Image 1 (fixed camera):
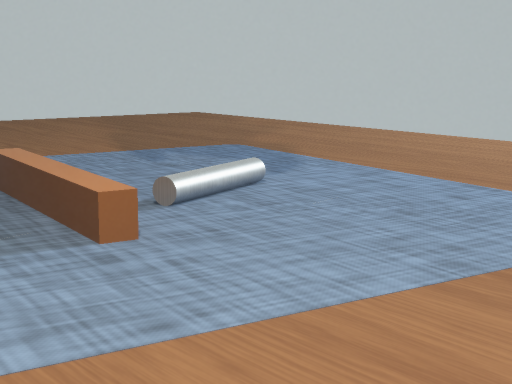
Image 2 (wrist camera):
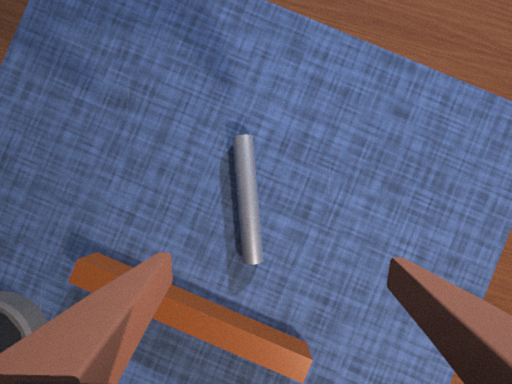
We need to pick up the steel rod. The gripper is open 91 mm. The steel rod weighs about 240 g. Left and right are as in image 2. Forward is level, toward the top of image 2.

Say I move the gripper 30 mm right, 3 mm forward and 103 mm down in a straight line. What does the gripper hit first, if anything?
Nothing
